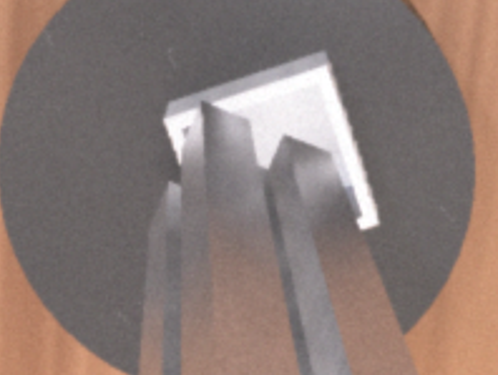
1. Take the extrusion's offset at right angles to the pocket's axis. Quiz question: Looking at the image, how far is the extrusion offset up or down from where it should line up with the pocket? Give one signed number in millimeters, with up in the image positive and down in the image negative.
-2 mm

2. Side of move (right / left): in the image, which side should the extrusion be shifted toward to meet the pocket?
Right

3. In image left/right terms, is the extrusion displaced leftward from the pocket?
Yes

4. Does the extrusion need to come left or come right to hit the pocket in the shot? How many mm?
Right, 5 mm

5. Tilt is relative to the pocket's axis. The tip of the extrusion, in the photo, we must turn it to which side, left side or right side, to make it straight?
right

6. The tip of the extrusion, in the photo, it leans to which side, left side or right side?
left
